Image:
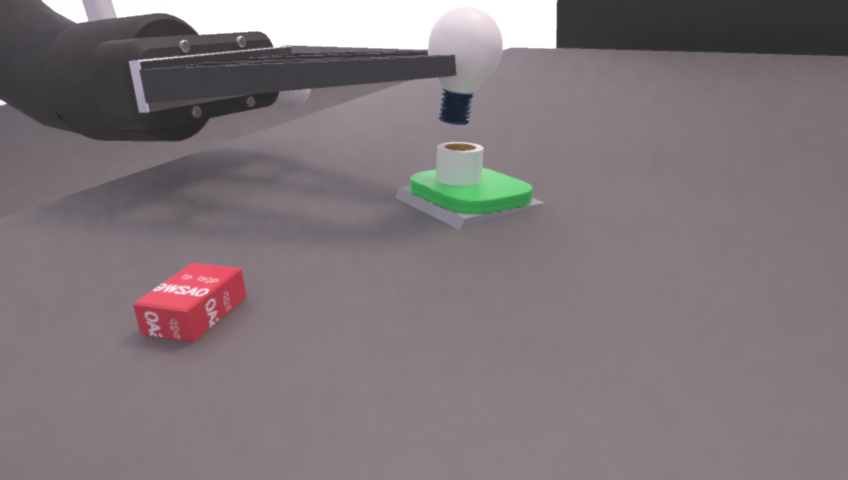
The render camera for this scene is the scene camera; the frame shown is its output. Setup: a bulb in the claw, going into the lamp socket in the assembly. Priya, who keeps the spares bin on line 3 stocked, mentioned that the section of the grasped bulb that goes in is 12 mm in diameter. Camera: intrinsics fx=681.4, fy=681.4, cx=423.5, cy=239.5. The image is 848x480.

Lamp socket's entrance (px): [460, 147]
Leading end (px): [453, 121]
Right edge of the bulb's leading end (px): [468, 123]
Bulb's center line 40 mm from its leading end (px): [470, 10]
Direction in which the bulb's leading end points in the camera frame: [-0.14, 0.91, 0.40]
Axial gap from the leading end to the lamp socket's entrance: 11.2 mm
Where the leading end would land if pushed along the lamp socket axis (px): [452, 150]
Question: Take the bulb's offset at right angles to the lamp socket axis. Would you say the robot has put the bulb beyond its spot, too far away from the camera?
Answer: No
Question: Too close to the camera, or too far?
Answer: Too close.
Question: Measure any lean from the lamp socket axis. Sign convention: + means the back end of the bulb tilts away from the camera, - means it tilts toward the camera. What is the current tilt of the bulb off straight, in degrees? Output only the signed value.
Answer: -3
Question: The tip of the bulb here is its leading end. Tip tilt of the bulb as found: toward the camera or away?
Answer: As found, the tip is tilted 3° away from the camera.
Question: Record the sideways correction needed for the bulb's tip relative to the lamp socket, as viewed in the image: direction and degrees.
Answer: Right, 7°
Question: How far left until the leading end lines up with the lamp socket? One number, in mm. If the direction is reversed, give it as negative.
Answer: -3.0
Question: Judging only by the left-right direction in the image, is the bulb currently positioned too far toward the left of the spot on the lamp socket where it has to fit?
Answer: Yes
